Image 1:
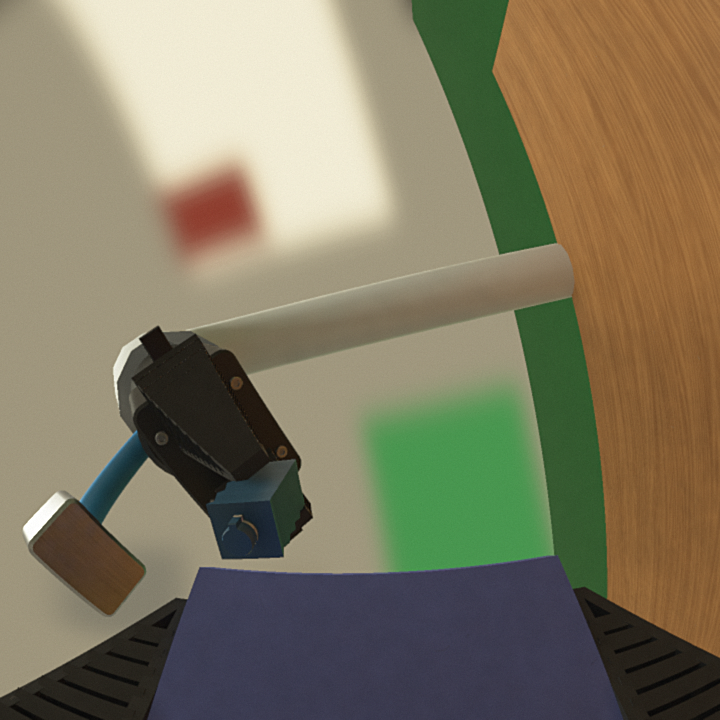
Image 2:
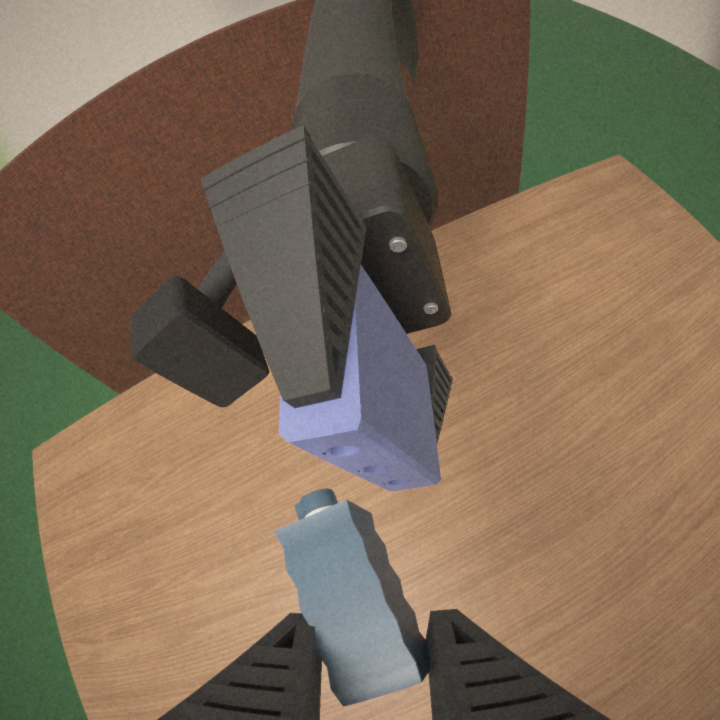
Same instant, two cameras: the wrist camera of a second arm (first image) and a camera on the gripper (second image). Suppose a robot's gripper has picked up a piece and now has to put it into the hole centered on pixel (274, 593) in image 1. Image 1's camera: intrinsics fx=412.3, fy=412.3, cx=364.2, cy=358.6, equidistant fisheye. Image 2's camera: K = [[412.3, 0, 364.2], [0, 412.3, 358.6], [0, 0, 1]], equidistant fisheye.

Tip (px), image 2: (316, 496)

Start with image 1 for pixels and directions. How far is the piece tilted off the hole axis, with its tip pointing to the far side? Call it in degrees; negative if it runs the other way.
-18

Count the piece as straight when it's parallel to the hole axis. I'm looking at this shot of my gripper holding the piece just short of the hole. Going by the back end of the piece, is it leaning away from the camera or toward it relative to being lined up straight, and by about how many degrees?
Away from the camera, 18°

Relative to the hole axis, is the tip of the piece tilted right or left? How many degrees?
Left, 7°

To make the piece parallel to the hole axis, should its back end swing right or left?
Left
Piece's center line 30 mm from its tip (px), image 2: (374, 645)
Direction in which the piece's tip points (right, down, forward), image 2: [-0.36, -0.74, 0.56]
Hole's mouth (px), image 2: (343, 450)
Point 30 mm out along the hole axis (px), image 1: (294, 492)
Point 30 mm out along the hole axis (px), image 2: (348, 590)
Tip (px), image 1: (236, 543)
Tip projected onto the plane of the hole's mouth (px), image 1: (223, 585)
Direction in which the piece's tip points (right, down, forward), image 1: [-0.03, 0.06, -1.00]
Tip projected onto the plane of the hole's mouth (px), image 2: (315, 439)
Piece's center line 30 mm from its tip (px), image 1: (270, 492)

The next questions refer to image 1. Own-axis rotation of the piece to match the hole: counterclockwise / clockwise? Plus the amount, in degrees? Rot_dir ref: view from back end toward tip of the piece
Counterclockwise, 7°

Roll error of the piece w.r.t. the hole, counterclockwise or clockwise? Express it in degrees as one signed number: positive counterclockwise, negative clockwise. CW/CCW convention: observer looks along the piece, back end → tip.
-7

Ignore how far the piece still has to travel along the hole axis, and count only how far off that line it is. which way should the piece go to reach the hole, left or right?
right

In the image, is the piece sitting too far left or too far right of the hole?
Left

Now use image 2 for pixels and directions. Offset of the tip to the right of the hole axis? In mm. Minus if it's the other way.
-5.6

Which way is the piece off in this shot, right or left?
It's off to the left.

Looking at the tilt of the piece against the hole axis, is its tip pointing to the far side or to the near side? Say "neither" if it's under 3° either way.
Far side

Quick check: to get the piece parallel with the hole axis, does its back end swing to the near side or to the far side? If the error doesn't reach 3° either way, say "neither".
Far side
